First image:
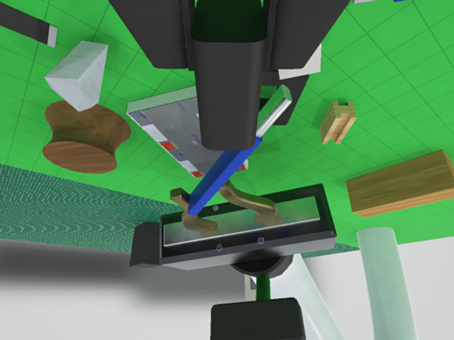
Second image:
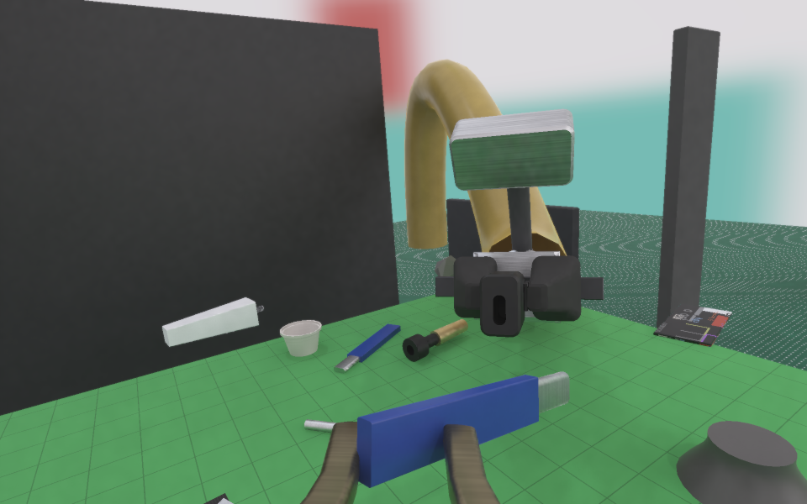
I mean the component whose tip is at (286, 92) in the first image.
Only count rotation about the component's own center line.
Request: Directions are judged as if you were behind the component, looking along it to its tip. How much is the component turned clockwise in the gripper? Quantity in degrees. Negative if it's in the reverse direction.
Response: -1

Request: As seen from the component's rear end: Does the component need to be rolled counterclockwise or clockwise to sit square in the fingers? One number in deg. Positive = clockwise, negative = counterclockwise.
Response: +1

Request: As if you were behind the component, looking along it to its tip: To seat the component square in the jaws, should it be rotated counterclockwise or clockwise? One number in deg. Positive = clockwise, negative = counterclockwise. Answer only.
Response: +1

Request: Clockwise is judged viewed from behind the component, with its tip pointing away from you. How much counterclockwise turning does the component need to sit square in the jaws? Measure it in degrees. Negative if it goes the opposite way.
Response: -1
